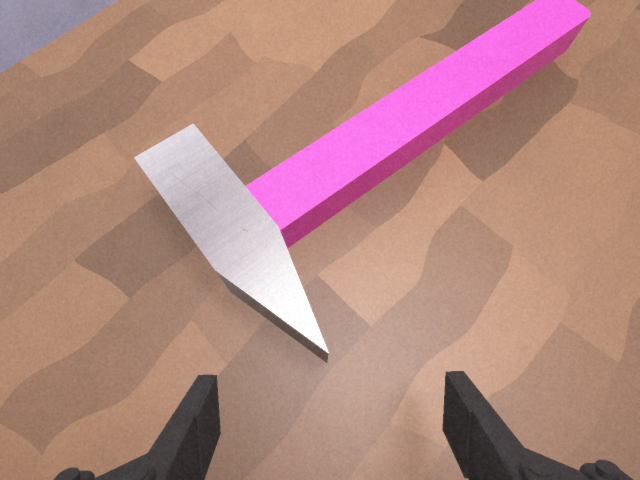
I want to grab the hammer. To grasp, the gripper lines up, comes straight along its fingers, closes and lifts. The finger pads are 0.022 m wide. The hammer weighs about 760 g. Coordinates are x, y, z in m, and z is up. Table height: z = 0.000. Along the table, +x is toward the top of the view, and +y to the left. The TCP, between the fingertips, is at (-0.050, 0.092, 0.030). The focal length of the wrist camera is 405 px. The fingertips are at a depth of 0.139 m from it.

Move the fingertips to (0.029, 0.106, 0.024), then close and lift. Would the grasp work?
No
